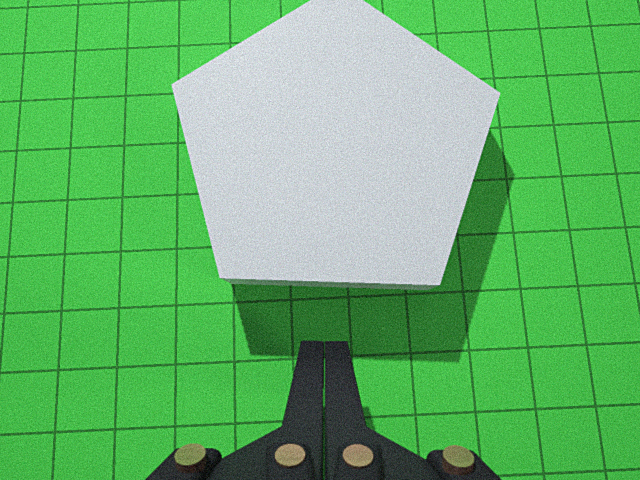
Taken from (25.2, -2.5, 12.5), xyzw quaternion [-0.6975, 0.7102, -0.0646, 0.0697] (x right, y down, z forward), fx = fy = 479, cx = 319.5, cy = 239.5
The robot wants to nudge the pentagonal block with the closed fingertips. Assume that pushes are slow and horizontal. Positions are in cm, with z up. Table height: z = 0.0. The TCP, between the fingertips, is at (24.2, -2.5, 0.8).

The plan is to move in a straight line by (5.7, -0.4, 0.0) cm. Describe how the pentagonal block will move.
It slides along with almost no turn.

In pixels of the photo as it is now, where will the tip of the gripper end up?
(335, 147)

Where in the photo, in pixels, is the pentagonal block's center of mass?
(333, 149)

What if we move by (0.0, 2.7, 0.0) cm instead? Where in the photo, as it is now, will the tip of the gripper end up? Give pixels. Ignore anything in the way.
(209, 375)
